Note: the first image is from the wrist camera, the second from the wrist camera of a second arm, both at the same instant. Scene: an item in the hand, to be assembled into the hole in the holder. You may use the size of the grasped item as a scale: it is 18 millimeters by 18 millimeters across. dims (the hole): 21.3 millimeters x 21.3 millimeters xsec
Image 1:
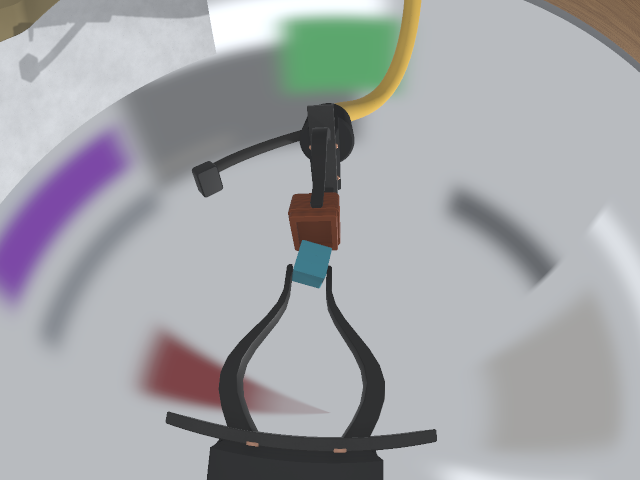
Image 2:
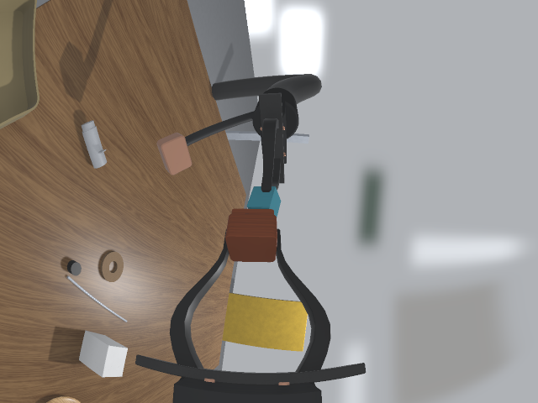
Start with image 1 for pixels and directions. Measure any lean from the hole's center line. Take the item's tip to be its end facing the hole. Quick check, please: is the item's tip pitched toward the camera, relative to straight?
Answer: Yes
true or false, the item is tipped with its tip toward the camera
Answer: true
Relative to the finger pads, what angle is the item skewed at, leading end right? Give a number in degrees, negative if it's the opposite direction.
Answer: +11
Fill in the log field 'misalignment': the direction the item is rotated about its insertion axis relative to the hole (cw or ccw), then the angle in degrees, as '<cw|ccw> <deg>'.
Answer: cw 16
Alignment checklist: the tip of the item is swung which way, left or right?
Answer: right
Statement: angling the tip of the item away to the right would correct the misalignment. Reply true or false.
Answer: false
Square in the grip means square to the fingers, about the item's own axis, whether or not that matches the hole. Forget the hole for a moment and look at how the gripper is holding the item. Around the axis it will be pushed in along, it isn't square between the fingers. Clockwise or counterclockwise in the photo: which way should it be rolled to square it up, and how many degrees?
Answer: counterclockwise, 10 degrees
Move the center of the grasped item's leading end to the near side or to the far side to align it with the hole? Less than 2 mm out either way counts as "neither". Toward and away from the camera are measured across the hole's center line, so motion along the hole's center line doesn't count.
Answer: Near side
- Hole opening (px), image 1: (314, 234)
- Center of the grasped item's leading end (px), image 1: (315, 250)
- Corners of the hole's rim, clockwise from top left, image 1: (295, 221), (330, 220), (332, 247), (299, 247)
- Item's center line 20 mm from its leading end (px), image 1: (307, 279)
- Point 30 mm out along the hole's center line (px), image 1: (310, 272)
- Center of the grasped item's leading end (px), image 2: (261, 214)
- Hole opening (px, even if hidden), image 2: (253, 222)
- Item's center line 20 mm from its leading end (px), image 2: (267, 193)
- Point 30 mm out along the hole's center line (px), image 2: (255, 193)
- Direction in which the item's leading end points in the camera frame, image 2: [-0.24, 0.80, -0.55]
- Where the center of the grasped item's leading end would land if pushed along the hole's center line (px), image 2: (261, 222)
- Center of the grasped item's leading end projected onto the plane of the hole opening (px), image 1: (315, 241)
